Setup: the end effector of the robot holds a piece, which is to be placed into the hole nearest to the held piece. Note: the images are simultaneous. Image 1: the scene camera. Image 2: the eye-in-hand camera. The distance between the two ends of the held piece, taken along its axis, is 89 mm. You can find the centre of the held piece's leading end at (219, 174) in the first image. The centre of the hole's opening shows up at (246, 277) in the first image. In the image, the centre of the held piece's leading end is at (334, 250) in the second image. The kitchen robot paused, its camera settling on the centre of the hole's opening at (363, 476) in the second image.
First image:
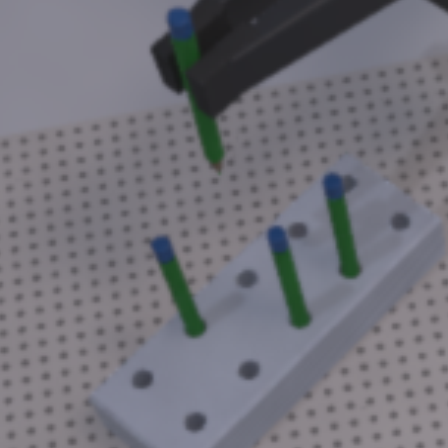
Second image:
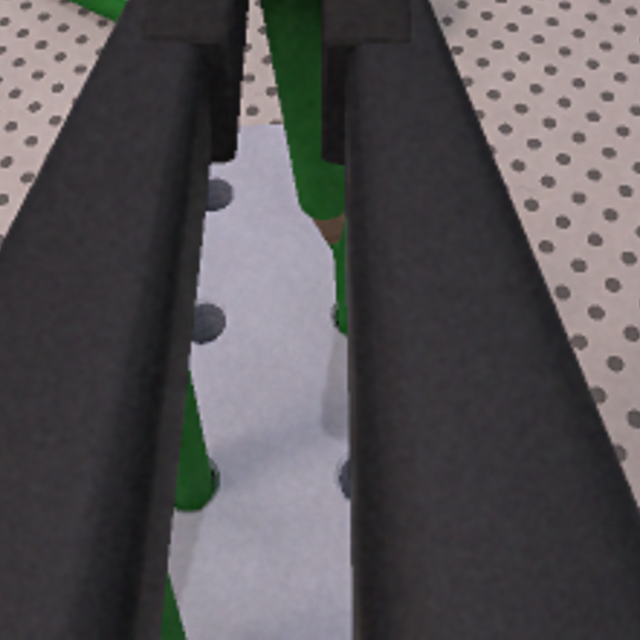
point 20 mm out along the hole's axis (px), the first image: (237, 251)
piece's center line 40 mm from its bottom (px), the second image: (303, 62)
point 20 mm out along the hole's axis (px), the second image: (360, 419)
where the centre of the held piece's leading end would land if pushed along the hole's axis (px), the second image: (351, 486)
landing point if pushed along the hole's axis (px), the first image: (253, 278)
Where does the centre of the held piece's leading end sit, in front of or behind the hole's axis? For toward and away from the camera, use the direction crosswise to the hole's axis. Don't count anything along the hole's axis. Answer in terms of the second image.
in front
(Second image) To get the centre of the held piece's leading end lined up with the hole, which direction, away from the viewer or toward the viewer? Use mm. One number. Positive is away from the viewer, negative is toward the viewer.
+1.7
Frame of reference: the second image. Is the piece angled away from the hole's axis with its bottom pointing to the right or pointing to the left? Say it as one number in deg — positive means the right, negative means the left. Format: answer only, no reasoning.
+4
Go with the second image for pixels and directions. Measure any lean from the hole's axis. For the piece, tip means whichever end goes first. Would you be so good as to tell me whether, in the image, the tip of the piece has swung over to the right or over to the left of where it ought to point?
It has swung 4° over to the right.
